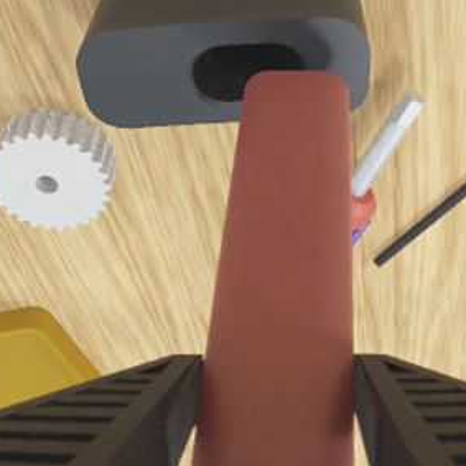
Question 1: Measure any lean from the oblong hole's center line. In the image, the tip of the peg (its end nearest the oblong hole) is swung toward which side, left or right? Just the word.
right
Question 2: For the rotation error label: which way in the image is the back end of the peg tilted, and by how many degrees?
Left, 3°
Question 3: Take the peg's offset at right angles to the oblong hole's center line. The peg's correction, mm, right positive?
-12 mm
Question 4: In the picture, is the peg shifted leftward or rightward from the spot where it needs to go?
It's shifted rightward.
